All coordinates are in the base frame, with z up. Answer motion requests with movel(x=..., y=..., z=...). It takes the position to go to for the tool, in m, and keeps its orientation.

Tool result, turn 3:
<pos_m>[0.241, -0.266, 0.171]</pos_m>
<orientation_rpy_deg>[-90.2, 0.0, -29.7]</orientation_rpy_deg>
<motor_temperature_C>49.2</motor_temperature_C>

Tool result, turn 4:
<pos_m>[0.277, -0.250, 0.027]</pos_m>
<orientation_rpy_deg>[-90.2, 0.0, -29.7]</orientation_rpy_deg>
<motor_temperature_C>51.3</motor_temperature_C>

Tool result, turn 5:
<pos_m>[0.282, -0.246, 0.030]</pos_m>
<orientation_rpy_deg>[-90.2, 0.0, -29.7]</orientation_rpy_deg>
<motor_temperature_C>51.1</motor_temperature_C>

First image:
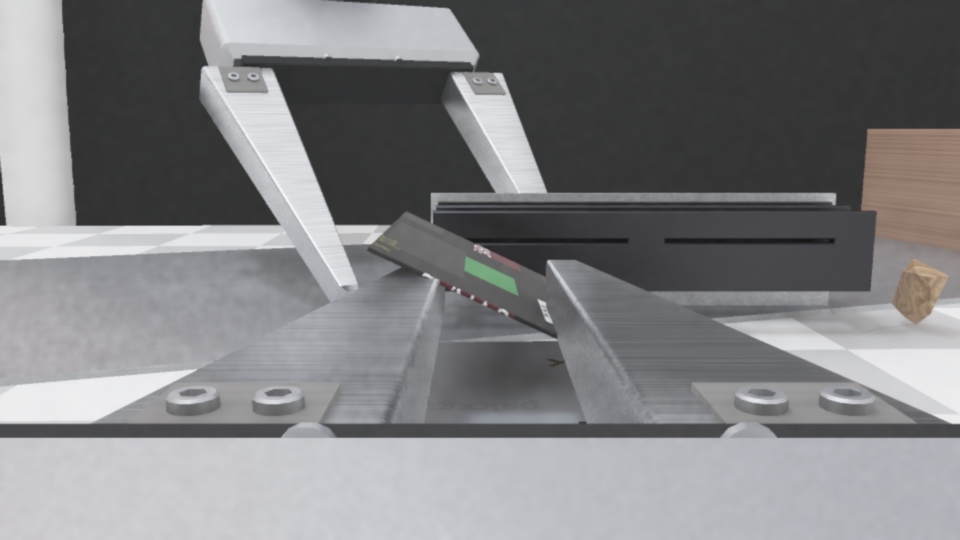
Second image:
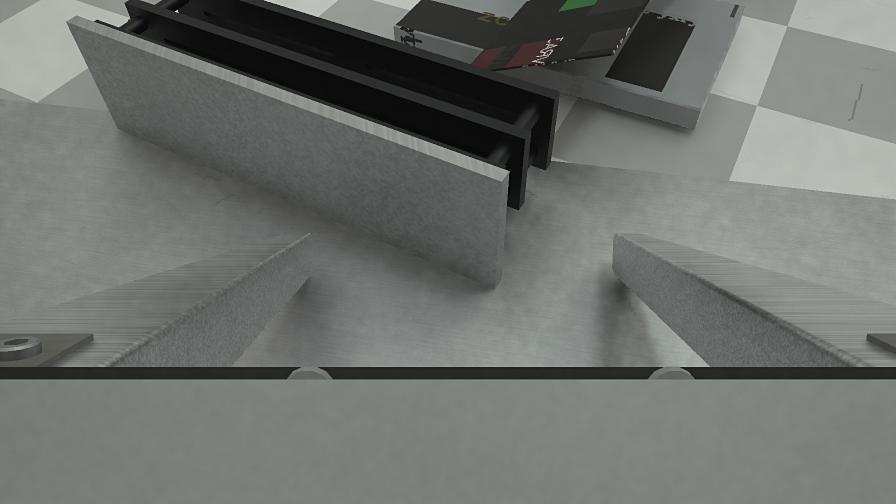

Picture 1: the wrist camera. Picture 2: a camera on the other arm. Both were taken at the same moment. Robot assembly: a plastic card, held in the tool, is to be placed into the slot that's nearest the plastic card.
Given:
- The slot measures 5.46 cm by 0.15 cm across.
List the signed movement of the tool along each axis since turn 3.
[0.041, 0.020, -0.141]
